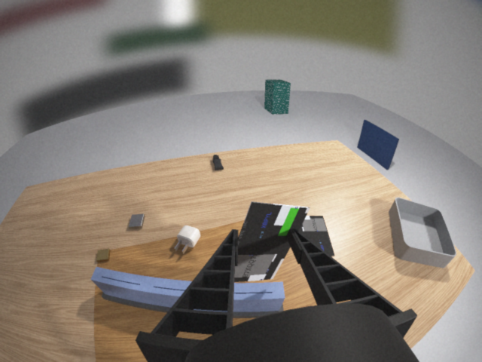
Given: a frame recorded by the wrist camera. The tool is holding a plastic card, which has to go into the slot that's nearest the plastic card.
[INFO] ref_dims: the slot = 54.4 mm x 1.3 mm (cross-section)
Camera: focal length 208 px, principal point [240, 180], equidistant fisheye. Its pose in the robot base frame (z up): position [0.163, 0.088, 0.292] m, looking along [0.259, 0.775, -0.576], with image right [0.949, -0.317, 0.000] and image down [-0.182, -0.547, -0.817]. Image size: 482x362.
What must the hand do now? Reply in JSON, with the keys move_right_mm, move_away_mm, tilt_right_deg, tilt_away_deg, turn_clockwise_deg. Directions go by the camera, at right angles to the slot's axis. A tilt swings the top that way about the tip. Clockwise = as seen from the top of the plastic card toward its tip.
{"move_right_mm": -2.3, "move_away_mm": -5.2, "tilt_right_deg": -16, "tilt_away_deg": -15, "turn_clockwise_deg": 16}
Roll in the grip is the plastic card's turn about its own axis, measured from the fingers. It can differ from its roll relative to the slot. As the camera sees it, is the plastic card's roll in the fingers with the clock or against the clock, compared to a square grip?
against the clock
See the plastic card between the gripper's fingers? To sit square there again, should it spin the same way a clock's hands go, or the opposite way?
It should spin the same way as a clock's hands, by 18°.
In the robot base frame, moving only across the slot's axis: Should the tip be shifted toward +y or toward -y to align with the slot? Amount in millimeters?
-y, 3.9 mm
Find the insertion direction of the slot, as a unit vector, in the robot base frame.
[0.00, 0.00, -1.00]
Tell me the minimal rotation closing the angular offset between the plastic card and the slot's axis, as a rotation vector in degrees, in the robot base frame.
[8, -20, 0]
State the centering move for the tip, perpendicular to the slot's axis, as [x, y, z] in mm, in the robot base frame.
[-4.1, -3.9, 0.0]
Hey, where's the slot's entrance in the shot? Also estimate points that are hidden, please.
[245, 293]
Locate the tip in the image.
[248, 280]
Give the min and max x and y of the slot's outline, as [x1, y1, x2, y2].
[219, 291, 271, 293]
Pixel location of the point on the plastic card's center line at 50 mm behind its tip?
[267, 242]
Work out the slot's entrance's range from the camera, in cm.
21.9 cm
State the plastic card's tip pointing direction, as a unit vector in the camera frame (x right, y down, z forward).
[-0.29, 0.89, 0.34]
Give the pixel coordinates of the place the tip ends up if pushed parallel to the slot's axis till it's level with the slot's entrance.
[248, 288]
